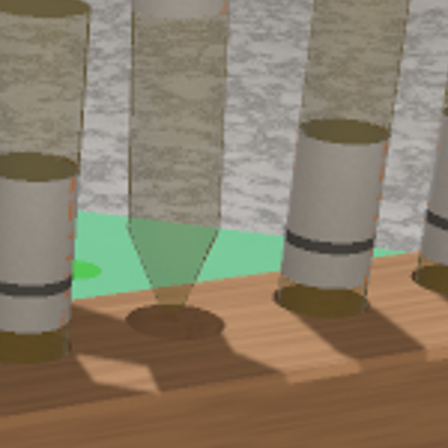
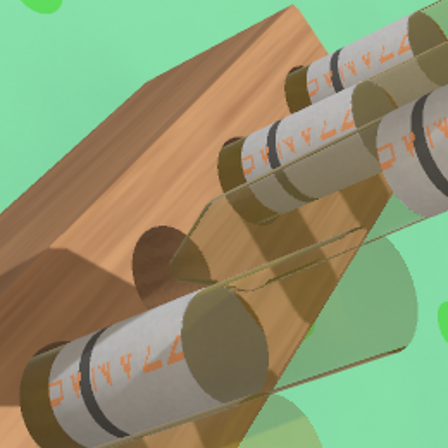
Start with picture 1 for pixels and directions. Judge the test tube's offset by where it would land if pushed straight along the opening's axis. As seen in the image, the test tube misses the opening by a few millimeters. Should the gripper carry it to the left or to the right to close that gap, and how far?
To the right, 1 mm
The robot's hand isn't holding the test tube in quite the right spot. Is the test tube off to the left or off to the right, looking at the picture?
It's off to the left.
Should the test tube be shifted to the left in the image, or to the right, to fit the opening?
It should be shifted to the right.
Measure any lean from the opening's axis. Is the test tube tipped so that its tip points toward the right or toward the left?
Its tip points toward the right.
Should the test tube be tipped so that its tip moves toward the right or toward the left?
Its tip should move toward the left.
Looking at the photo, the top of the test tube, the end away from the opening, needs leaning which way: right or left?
right
